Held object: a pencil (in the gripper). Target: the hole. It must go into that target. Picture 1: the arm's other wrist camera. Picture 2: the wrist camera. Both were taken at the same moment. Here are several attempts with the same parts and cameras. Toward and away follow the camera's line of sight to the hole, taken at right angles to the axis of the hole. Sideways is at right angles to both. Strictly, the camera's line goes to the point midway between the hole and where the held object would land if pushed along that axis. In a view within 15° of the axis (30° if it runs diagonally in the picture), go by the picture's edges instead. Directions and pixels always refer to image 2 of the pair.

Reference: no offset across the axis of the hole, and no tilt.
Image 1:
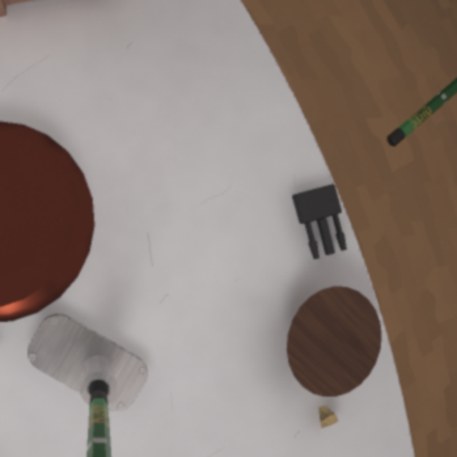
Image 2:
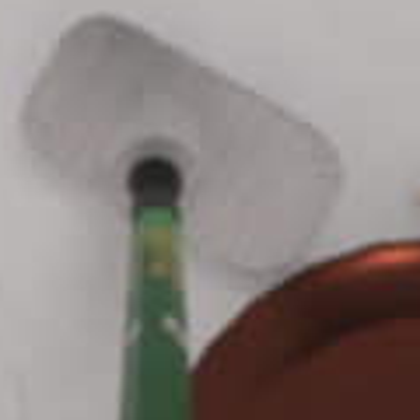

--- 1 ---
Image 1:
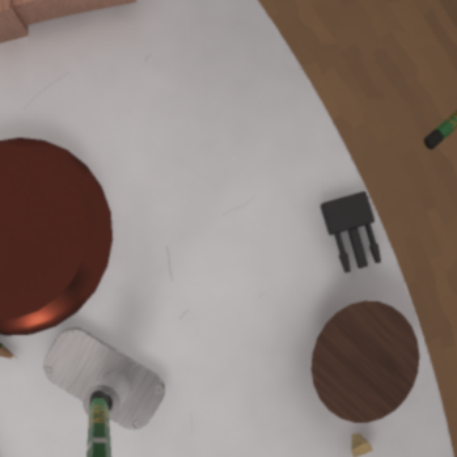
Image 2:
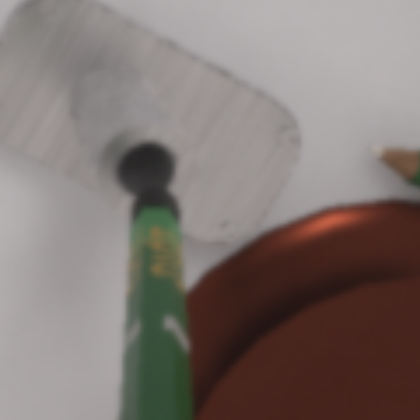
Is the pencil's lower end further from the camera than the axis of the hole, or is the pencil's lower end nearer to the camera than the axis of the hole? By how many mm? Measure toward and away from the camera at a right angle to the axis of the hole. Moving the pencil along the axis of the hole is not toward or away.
Further, 3.9 mm
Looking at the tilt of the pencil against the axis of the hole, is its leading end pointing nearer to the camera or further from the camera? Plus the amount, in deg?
Further, 8°
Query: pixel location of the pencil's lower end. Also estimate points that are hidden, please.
(155, 208)
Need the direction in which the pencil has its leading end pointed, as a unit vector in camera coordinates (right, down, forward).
[0.09, -0.10, 0.99]

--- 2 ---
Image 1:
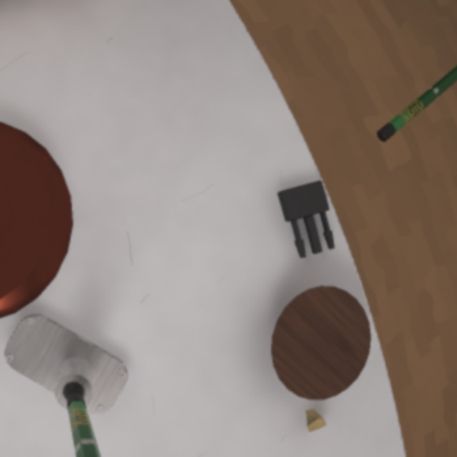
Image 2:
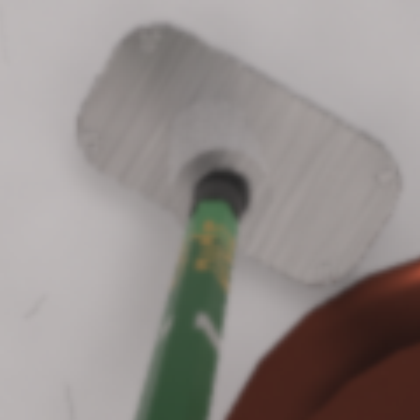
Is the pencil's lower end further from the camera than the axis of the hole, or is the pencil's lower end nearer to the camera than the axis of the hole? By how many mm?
Nearer, 2.2 mm
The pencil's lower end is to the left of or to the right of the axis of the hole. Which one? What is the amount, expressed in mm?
Left, 0.9 mm
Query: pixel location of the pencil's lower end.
(217, 201)
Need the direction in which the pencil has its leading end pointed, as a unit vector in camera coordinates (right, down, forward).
[0.19, -0.12, 0.97]

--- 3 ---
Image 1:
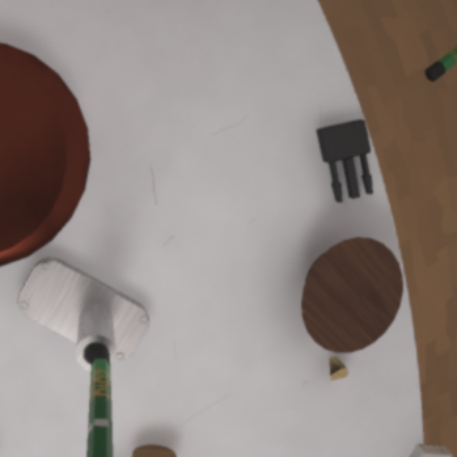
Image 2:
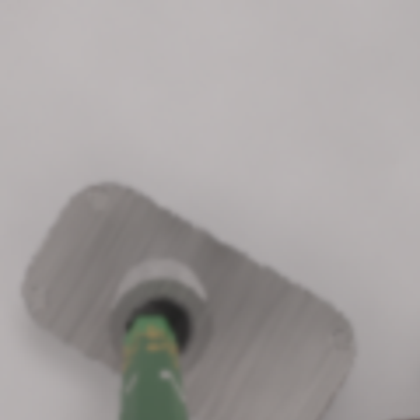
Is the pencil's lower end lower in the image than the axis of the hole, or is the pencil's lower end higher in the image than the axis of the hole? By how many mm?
Higher, 0.5 mm
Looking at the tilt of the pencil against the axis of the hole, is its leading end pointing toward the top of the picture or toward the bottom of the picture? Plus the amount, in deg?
Up, 1°
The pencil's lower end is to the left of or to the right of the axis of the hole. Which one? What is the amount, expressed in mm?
Left, 2.1 mm
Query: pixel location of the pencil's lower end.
(149, 327)
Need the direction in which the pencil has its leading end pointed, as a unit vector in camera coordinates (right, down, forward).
[0.08, 0.12, 0.99]

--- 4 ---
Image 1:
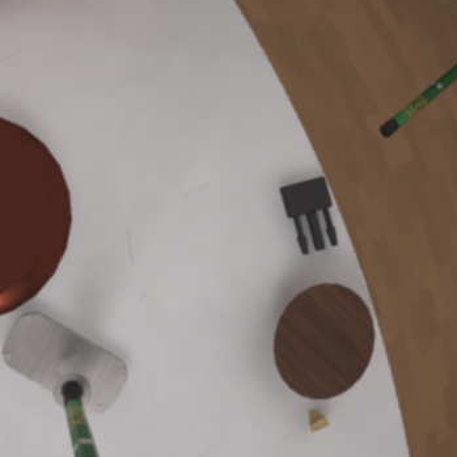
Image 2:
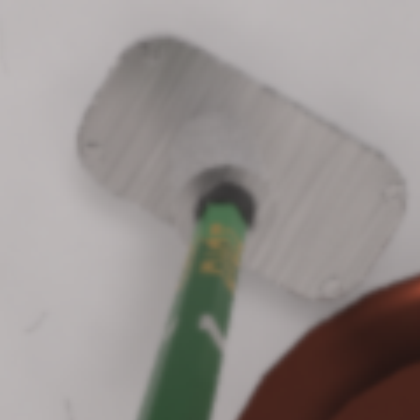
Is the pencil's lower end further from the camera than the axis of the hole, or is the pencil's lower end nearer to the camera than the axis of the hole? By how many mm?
Nearer, 3.2 mm
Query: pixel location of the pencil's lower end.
(226, 204)
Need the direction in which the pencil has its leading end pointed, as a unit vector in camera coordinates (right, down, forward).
[0.21, -0.11, 0.97]

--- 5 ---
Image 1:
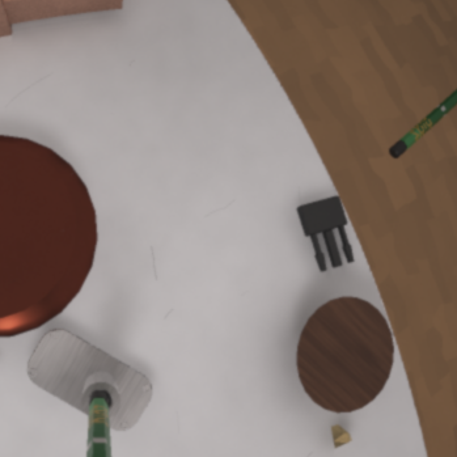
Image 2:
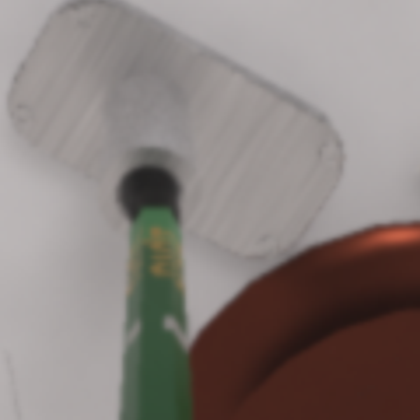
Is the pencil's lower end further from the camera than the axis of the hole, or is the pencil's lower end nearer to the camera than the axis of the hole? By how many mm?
Further, 1.7 mm
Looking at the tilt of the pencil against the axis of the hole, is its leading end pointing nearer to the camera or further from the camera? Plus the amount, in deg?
Further, 6°
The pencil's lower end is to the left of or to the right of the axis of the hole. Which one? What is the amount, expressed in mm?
Right, 1.0 mm
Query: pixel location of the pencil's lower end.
(155, 208)
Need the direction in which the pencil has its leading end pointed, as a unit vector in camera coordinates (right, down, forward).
[0.09, -0.10, 0.99]
